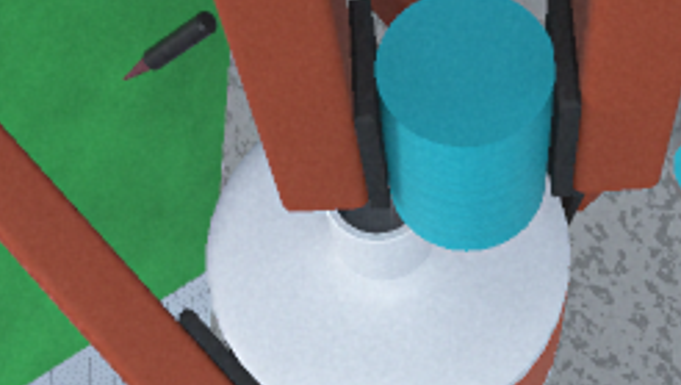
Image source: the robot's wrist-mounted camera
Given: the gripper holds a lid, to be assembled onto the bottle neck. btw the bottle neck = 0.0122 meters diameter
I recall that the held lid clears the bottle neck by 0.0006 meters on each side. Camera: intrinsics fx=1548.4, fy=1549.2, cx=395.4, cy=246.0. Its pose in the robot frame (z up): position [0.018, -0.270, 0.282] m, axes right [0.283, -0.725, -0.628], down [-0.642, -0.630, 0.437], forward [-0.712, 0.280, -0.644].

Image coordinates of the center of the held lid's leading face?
(467, 180)

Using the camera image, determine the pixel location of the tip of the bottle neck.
(377, 191)

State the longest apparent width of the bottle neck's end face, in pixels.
110 px

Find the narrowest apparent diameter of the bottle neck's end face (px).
100 px

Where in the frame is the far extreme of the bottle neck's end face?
(374, 141)

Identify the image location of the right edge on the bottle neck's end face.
(432, 186)

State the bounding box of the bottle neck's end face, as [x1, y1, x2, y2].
[323, 141, 432, 242]

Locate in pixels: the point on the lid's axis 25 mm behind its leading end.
(465, 66)

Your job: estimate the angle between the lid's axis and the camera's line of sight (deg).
25°

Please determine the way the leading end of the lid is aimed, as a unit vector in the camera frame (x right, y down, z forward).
[0.05, 0.39, 0.92]

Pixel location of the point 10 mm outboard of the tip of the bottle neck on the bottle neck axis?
(372, 154)

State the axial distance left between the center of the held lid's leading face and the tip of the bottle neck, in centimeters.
0.28 cm

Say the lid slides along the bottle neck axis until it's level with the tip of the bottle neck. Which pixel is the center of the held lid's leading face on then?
(467, 190)

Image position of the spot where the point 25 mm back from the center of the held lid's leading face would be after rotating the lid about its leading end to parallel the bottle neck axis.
(465, 74)

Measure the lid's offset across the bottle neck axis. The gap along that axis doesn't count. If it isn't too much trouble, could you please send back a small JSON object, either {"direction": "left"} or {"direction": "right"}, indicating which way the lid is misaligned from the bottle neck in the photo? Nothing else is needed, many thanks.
{"direction": "right"}

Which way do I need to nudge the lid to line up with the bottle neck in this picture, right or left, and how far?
Left, 9.9 mm

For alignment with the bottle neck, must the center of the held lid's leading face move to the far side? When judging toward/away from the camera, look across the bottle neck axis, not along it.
yes

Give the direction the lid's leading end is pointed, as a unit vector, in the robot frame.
[-0.89, -0.02, -0.46]

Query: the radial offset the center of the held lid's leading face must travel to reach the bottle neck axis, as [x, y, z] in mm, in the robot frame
[-3.2, 7.3, 6.0]

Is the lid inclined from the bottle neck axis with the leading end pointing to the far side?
no

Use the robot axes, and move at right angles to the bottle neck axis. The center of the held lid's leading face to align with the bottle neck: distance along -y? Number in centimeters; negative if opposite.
-0.73
